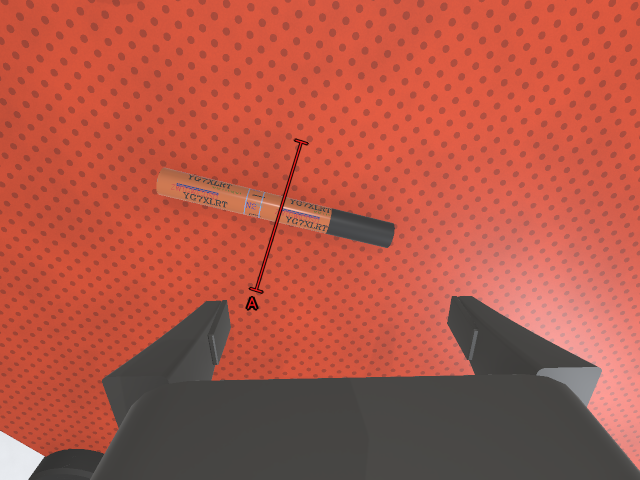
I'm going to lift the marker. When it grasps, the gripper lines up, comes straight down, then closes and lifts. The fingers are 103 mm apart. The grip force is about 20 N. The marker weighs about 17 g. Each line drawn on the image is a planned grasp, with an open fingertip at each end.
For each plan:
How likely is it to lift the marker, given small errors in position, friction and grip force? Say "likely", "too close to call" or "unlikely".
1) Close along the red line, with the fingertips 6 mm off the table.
likely
